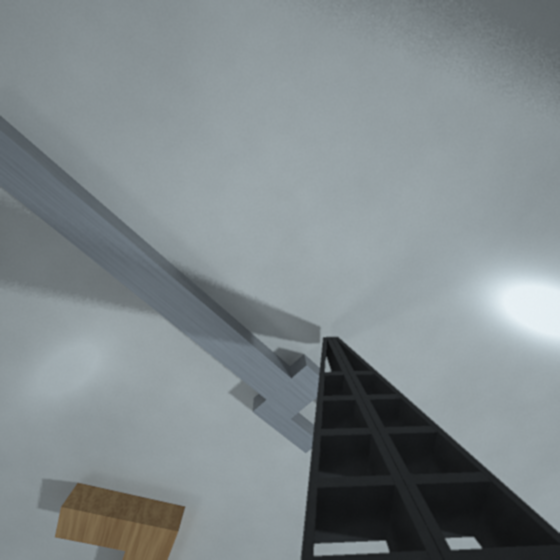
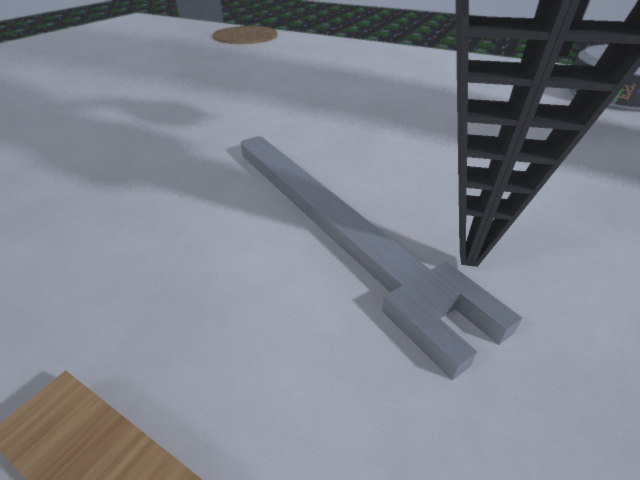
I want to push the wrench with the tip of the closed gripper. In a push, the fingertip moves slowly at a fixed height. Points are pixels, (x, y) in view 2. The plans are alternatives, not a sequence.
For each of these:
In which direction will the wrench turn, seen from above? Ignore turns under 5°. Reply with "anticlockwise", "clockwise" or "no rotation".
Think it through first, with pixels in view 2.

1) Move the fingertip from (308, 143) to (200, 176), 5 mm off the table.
Center of mass: (343, 224)
Looking along the push, its line passes 89 mm right of the center of mass.
Pushing on the right turns it counterclockwise.
Answer: anticlockwise

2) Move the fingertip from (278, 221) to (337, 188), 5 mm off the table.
Center of mass: (343, 224)
Looking along the push, its line passes 26 mm left of the center of mass.
Pushing on the left turns it clockwise.
Answer: clockwise

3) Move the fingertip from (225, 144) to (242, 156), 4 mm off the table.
Center of mass: (343, 224)
Looking along the push, its line passes 2 mm right of the center of mass.
That leaves almost no lever to turn it.
Answer: no rotation

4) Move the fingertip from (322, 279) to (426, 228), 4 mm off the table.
Center of mass: (343, 224)
Looking along the push, its line passes 27 mm right of the center of mass.
Pushing on the right turns it counterclockwise.
Answer: anticlockwise

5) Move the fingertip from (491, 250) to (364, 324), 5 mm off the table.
Center of mass: (343, 224)
Looking along the push, its line passes 57 mm left of the center of mass.
Pushing on the left turns it clockwise.
Answer: clockwise

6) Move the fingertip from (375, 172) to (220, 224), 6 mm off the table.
Center of mass: (343, 224)
Looking along the push, its line passes 33 mm right of the center of mass.
Pushing on the right turns it counterclockwise.
Answer: anticlockwise
